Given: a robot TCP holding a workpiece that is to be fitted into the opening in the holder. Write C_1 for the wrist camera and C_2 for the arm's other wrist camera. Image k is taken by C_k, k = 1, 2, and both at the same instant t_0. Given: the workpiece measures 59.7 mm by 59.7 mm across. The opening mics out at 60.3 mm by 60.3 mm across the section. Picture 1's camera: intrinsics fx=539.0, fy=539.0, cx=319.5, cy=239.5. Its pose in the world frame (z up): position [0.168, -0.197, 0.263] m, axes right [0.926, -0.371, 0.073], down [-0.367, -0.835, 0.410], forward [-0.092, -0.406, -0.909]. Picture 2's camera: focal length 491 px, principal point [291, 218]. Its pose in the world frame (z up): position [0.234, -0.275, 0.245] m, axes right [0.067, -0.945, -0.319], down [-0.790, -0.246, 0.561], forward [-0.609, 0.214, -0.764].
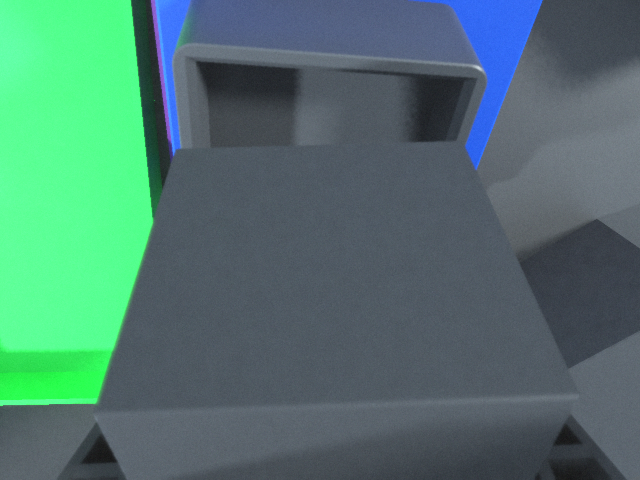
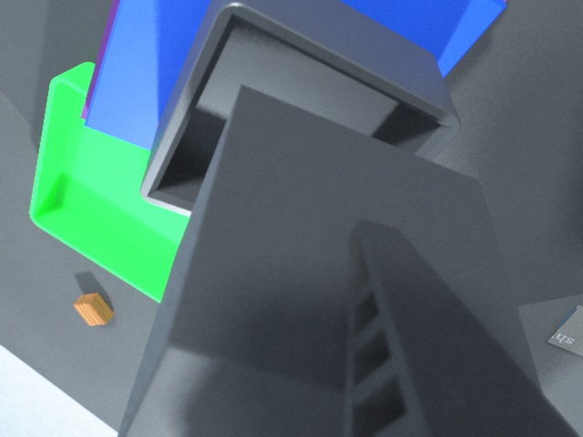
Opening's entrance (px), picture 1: [320, 181]
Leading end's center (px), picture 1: [320, 250]
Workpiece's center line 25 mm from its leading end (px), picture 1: [325, 330]
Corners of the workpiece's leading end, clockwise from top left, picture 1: [175, 147], [462, 140], [427, 325], [215, 333]
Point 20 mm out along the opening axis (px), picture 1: [323, 236]
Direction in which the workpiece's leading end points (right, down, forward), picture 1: [-0.04, -0.65, 0.76]
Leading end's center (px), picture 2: [312, 218]
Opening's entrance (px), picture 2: [290, 163]
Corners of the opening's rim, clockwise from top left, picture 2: [236, 24], [443, 129], [325, 253], [154, 194]
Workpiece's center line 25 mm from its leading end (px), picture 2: [307, 296]
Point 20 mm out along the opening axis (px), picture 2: [290, 215]
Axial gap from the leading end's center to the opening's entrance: 1.86 cm
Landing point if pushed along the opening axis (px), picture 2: [310, 171]
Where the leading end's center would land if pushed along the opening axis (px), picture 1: [318, 199]

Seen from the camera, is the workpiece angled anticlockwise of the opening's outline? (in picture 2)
Yes

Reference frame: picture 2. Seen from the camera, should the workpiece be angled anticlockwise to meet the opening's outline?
No

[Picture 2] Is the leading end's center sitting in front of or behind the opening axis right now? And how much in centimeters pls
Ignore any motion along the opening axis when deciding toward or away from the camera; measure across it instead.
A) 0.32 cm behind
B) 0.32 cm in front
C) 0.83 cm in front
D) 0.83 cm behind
A

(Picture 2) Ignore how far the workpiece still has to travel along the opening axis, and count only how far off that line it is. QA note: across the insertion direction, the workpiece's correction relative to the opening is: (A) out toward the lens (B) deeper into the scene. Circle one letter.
A

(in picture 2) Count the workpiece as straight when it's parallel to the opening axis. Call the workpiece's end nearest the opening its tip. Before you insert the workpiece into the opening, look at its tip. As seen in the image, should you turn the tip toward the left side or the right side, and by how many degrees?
The left side, 5 degrees

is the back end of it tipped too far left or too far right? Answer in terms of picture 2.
left

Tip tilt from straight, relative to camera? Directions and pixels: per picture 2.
2° away from the camera.

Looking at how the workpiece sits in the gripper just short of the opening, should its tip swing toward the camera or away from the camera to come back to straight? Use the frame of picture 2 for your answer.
Its tip should swing 2° toward the camera.

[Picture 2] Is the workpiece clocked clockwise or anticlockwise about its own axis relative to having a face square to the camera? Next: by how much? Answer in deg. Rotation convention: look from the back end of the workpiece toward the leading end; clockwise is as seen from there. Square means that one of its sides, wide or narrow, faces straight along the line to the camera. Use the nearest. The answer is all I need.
22° clockwise
